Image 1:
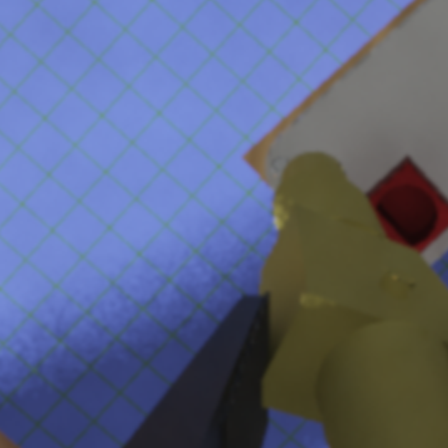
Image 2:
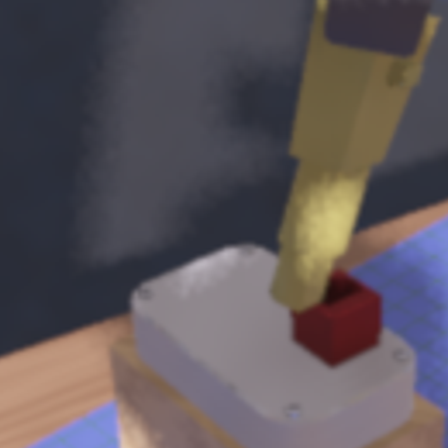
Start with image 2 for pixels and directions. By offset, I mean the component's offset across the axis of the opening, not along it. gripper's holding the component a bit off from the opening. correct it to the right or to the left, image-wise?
to the right
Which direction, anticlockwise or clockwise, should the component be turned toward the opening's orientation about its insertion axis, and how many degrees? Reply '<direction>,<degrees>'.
clockwise,21
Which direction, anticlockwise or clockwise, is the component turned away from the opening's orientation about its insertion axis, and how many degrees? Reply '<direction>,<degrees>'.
anticlockwise,21
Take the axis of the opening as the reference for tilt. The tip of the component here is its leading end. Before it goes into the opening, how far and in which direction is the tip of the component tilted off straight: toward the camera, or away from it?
12° toward the camera
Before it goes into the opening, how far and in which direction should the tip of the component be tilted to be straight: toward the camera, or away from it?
12° away from the camera
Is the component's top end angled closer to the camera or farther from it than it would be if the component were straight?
It's angled farther from the camera.
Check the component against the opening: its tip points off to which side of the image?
Left
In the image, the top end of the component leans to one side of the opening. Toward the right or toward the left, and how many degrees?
Toward the right, 15°
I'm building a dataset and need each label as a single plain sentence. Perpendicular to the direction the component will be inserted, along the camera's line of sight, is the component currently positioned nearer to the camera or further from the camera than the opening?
It is positioned nearer to the camera.
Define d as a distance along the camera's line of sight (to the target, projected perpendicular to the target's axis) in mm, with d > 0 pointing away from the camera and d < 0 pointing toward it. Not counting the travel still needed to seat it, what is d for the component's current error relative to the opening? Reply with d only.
-17.3
